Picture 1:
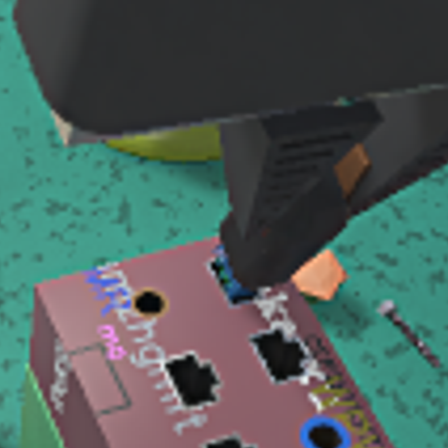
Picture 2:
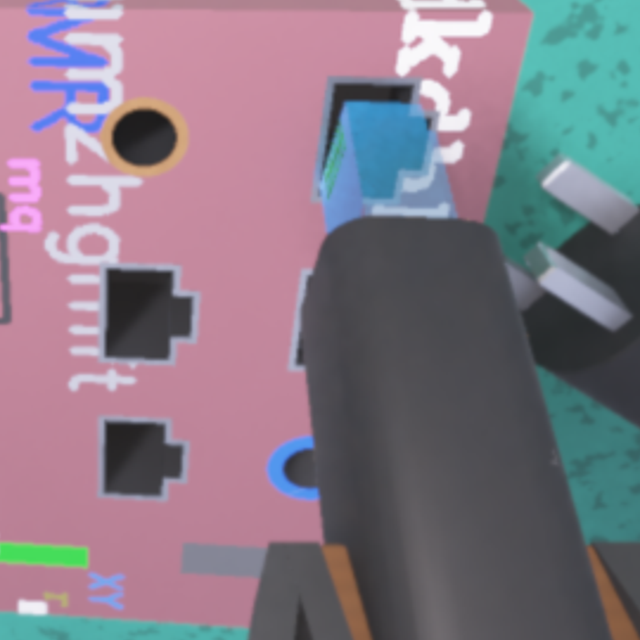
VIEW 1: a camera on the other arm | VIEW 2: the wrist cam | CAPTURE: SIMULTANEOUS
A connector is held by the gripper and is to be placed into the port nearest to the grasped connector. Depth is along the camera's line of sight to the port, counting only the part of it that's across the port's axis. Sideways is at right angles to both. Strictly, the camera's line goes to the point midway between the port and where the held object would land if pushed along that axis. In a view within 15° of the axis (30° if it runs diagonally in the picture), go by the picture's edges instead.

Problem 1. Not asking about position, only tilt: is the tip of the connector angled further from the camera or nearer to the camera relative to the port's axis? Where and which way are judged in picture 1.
further

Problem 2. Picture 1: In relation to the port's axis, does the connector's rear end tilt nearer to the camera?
yes

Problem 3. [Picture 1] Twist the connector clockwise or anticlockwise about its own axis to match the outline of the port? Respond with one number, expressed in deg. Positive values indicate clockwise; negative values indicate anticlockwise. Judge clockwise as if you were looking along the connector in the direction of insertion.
-2

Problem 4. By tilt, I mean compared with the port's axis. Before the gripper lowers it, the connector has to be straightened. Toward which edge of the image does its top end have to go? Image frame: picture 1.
Left

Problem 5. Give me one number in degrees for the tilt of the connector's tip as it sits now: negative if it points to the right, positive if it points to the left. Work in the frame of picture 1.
+12°
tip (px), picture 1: [234, 272]
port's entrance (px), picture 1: [234, 280]
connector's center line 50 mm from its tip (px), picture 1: [311, 192]
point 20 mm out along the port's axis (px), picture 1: [249, 224]
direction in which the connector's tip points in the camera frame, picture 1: [-0.12, 0.34, 0.93]
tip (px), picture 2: [367, 145]
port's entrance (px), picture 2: [364, 142]
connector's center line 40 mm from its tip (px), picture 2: [449, 584]
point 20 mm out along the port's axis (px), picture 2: [415, 257]
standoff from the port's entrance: 2.1 mm
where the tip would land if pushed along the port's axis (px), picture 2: [363, 135]
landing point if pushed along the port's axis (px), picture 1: [232, 277]
